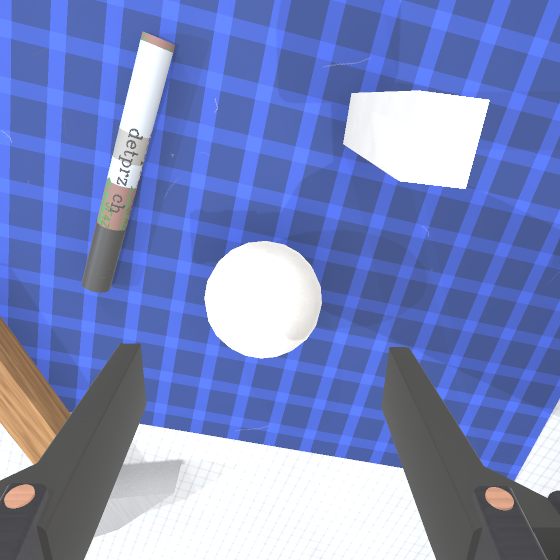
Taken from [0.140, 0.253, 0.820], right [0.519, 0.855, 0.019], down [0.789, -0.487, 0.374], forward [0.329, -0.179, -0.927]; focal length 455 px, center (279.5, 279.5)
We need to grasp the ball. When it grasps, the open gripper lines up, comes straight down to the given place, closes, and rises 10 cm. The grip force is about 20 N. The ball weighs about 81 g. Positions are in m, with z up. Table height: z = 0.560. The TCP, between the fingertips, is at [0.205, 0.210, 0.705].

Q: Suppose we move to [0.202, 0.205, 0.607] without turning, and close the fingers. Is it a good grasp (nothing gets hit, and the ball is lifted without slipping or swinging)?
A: No

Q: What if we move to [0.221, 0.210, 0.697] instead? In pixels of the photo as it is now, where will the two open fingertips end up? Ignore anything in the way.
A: [180, 398] and [401, 400]

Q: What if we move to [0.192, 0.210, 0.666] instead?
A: [148, 288] and [344, 292]
